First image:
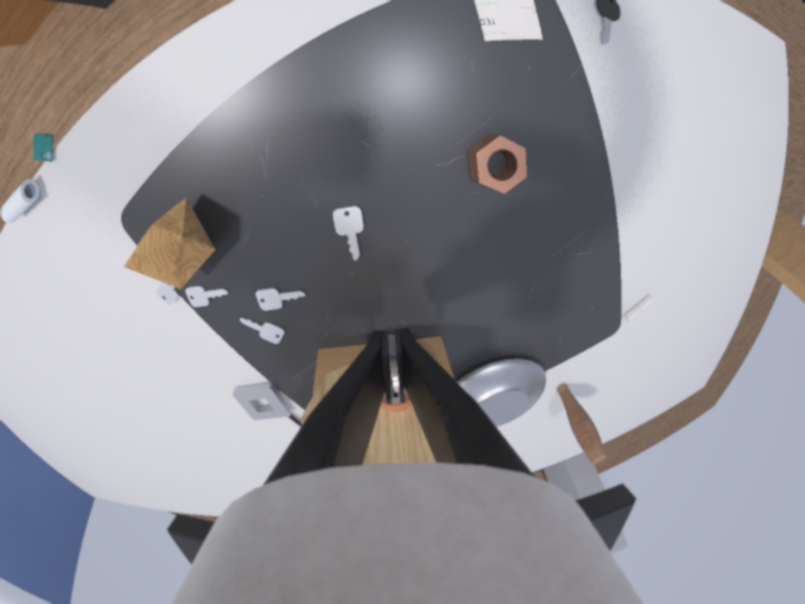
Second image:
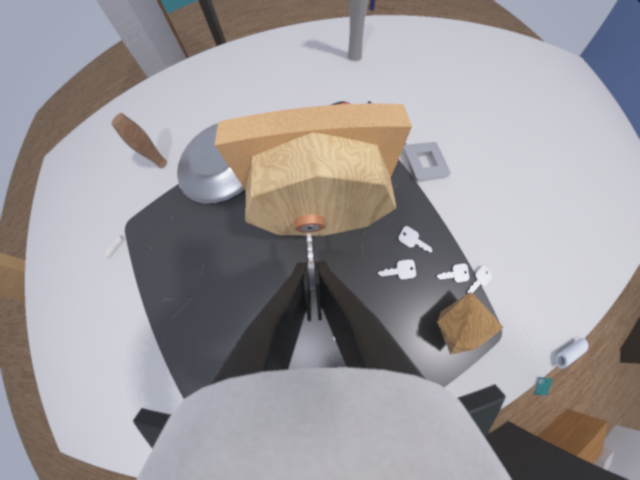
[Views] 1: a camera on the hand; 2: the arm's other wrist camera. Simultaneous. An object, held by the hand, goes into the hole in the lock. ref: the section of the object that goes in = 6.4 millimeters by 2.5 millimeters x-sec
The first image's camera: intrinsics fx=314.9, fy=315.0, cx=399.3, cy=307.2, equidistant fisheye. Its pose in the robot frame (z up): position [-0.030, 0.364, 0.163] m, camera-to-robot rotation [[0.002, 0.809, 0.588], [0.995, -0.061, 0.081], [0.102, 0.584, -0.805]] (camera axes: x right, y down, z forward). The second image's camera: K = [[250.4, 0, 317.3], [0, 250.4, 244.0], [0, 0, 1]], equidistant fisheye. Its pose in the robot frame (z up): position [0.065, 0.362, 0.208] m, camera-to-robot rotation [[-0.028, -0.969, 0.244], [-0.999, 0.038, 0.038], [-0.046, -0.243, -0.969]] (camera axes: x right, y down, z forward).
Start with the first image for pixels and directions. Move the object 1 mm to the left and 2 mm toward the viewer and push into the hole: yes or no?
No. That move goes the wrong way. Roll the object 2° anticlockwise, as seen from its rear end. Move the object 1 mm to the left and 2 mm away from the viewer. Then guide it straight in.
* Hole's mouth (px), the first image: [395, 392]
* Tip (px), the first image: [396, 390]
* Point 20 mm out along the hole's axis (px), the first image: [393, 370]
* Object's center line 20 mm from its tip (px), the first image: [394, 367]
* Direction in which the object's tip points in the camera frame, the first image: [0.05, 0.79, 0.60]
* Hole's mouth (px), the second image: [309, 228]
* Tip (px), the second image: [309, 234]
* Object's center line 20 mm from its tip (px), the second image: [311, 263]
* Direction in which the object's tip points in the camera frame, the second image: [-0.08, -0.96, 0.26]
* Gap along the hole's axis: 5 mm
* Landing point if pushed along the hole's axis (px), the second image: [308, 227]
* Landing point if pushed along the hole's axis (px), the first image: [397, 395]
